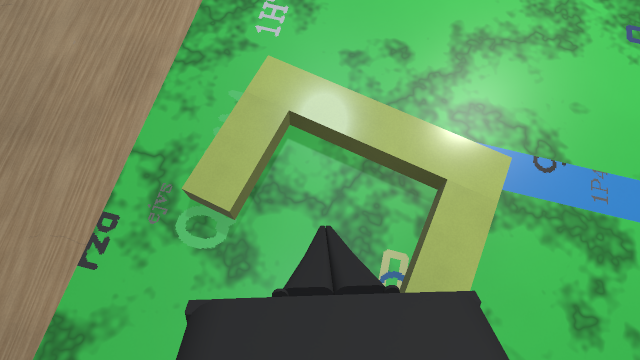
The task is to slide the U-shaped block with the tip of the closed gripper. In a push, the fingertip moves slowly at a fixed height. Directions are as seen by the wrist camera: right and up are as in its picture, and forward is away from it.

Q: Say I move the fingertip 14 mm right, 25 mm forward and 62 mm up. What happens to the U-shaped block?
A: It slides, and turns clockwise by about 10° (seen from above).

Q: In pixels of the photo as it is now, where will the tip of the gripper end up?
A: [352, 101]

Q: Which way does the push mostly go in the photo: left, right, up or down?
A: up

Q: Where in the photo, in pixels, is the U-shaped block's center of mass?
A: [358, 161]

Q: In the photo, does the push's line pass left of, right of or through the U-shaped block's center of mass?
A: Left of it

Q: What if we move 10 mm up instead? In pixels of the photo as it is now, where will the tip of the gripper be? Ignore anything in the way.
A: [325, 209]

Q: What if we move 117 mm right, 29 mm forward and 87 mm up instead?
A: [553, 55]

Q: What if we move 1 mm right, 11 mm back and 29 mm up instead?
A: [327, 165]

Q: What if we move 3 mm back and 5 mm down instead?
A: [325, 247]
